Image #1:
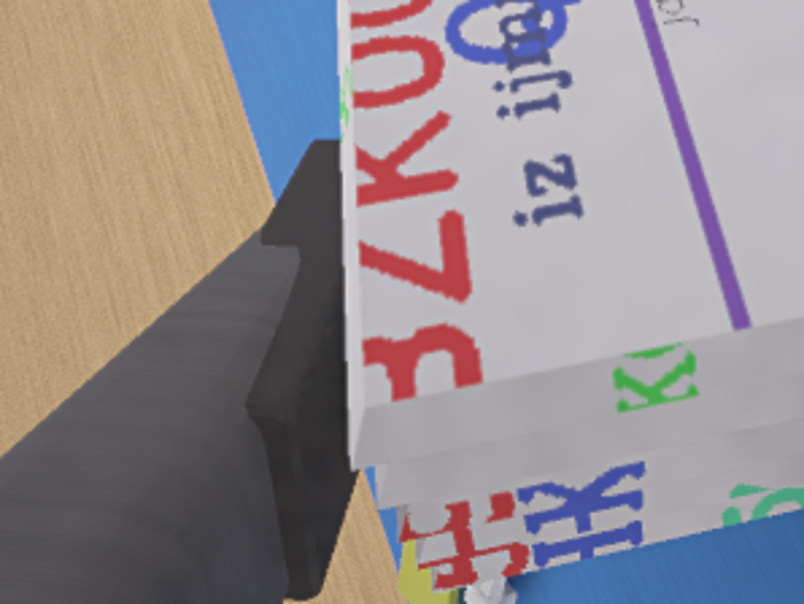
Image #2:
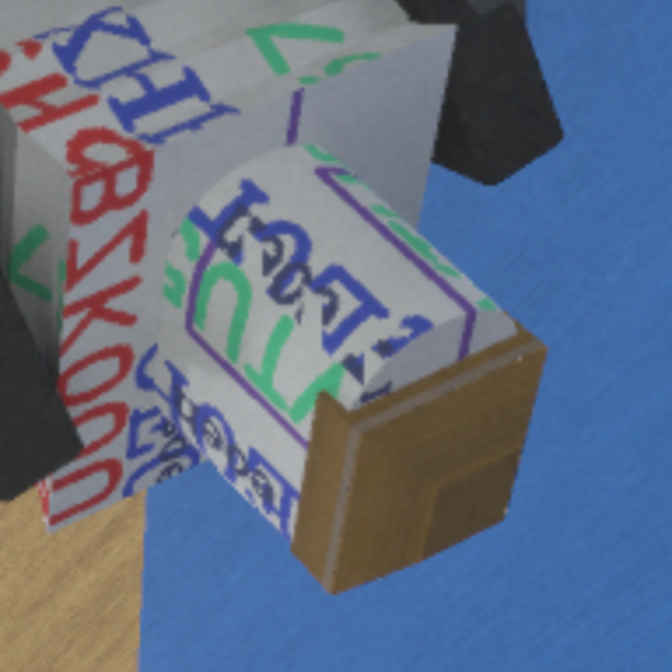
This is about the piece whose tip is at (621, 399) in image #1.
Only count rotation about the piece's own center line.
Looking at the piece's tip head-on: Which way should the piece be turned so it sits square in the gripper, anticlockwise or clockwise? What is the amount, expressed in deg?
15 deg anticlockwise

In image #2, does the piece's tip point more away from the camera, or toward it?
toward

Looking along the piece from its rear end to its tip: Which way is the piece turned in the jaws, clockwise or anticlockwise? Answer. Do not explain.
anticlockwise
